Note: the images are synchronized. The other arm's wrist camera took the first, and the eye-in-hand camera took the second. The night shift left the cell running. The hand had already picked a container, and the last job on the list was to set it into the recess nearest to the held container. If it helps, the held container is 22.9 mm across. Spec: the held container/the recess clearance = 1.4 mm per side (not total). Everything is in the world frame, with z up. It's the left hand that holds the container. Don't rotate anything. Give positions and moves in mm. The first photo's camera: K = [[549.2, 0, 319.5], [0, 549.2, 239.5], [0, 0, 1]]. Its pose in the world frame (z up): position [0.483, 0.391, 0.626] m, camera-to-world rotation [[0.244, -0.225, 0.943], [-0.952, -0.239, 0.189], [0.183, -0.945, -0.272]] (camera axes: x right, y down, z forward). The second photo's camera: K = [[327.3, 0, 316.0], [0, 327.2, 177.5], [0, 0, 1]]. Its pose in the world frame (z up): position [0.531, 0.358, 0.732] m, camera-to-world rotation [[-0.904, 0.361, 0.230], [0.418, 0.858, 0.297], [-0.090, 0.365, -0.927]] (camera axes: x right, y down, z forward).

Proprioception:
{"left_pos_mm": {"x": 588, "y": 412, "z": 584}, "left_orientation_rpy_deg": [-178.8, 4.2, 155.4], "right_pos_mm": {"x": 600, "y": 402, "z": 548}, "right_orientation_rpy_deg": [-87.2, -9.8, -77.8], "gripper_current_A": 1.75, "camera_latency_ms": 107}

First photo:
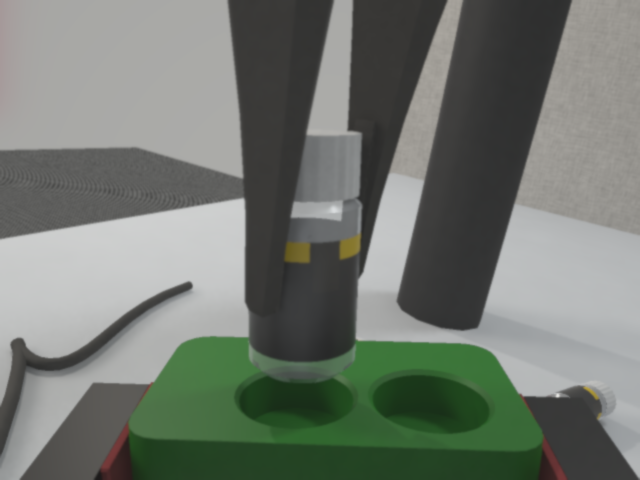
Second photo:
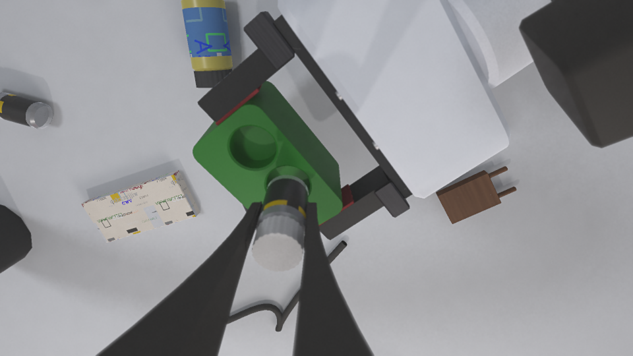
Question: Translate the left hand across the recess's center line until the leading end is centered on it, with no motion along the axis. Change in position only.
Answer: {"x": 2, "y": 2, "z": 0}
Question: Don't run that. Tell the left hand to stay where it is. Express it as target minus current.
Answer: {"x": 0, "y": 0, "z": 0}
